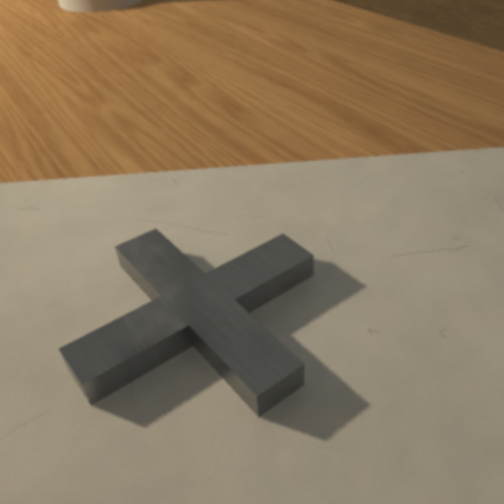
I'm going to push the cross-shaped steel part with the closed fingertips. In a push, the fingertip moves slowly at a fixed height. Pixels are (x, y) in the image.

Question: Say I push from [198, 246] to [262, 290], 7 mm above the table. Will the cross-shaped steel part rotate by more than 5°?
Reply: Yes.
